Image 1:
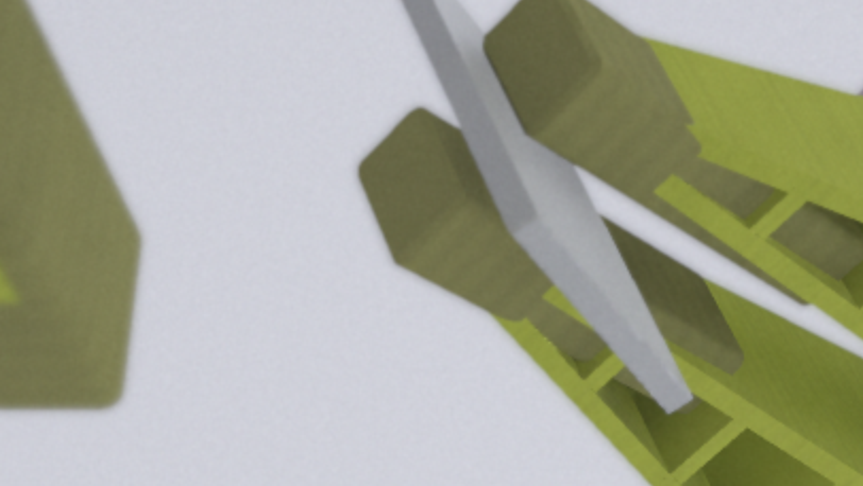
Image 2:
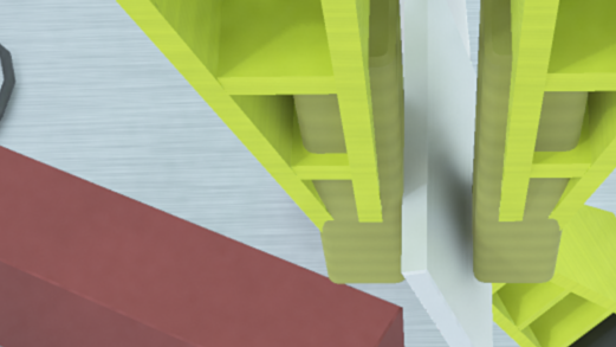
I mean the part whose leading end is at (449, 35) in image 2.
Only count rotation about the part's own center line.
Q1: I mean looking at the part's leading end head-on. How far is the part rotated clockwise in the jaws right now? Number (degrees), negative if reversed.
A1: 15

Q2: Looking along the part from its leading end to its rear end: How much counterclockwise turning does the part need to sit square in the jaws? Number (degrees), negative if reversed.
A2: 15

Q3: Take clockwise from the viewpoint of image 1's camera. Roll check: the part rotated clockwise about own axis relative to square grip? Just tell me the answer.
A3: Yes
